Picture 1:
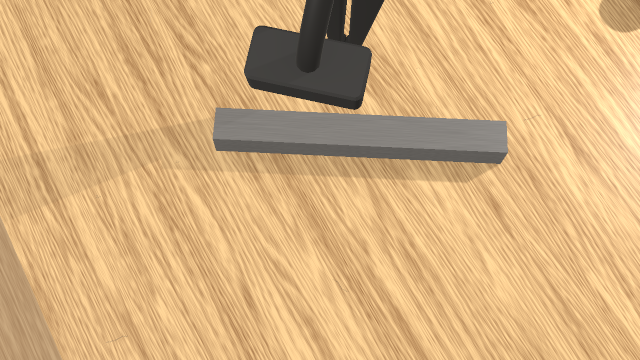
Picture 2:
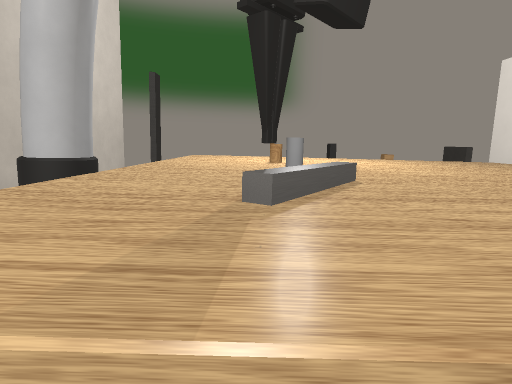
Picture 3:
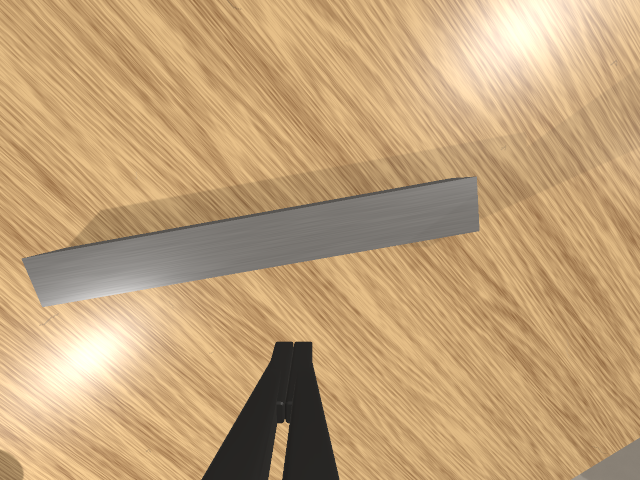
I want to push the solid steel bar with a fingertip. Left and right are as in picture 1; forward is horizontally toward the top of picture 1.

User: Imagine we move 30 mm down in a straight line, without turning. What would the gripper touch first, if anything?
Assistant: Nothing
